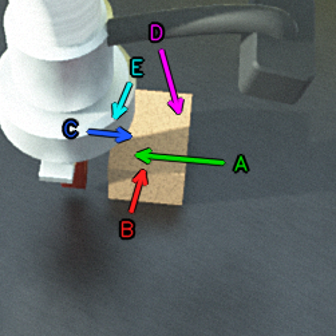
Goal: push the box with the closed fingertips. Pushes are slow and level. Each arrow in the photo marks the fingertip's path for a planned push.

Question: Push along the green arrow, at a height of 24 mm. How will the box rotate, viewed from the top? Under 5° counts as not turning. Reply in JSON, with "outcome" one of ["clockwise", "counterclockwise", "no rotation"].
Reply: {"outcome": "clockwise"}
